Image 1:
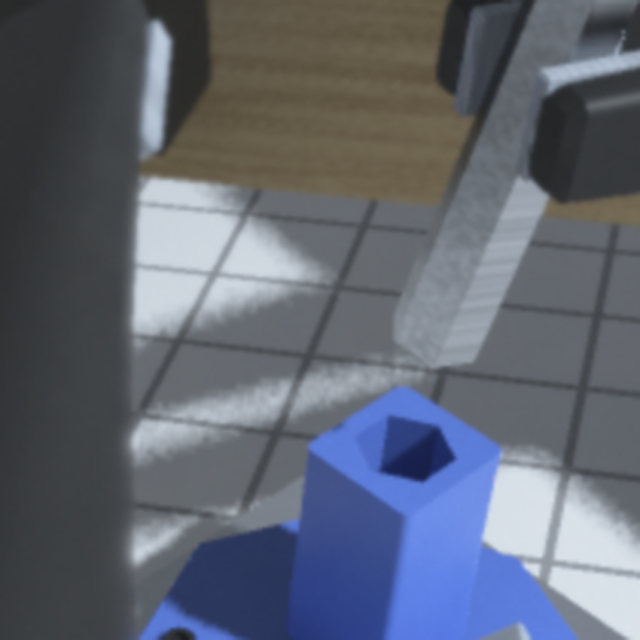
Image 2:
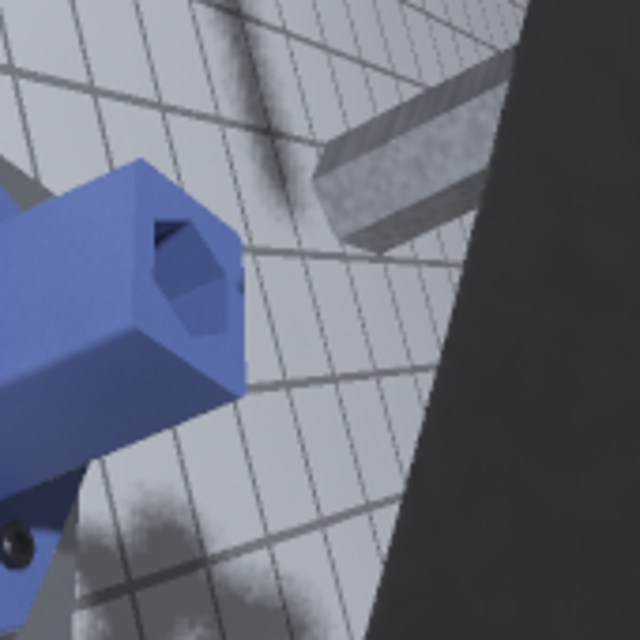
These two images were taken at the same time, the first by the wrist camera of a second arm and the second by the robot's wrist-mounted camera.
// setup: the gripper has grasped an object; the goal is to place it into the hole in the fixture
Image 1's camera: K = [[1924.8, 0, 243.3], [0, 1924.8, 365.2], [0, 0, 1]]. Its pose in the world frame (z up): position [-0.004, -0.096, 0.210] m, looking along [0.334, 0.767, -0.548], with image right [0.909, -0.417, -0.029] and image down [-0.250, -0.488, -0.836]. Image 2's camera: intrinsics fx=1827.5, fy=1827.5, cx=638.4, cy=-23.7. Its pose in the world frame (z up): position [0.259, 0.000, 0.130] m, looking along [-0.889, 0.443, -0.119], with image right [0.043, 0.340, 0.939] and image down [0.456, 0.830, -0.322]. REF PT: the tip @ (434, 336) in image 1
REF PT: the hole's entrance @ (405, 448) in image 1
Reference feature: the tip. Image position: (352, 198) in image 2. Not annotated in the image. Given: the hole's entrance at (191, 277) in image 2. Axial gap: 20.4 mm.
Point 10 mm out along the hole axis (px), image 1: (414, 392)
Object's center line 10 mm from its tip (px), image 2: (429, 160)
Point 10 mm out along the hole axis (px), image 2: (272, 241)
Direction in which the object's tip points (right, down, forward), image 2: [-0.82, 0.42, 0.39]
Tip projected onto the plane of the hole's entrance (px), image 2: (182, 273)
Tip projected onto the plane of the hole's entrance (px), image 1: (414, 452)

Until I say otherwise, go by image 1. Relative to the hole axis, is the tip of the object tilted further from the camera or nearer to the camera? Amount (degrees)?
1.1° further

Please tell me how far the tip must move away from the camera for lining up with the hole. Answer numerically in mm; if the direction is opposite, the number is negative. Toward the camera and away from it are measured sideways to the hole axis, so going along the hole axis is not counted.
0.5

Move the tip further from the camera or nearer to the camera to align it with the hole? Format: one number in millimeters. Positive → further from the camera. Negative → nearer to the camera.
0.5

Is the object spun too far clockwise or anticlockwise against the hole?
clockwise

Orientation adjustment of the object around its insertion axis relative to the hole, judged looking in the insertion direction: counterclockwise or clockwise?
counterclockwise

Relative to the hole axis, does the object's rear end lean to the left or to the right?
Right

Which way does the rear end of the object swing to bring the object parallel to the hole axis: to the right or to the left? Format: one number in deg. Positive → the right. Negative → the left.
-10.8
